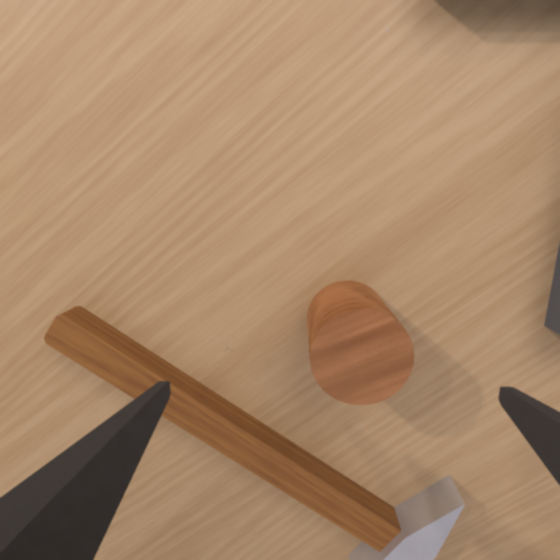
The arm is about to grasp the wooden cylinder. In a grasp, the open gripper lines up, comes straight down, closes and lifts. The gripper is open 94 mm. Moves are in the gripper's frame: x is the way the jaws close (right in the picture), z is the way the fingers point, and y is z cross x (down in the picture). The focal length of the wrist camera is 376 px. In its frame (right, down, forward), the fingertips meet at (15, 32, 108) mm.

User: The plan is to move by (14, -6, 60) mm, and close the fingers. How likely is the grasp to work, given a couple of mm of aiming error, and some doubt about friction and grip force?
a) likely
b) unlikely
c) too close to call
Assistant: c

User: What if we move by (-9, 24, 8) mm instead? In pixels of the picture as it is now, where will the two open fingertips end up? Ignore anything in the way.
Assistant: (156, 439) and (446, 446)

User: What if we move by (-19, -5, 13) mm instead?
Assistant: (124, 351) and (418, 355)
